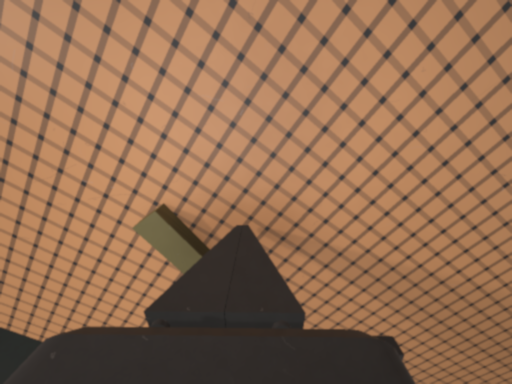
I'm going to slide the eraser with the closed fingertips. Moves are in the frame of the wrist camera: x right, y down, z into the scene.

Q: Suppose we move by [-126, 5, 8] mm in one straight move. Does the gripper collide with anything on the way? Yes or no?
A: Yes
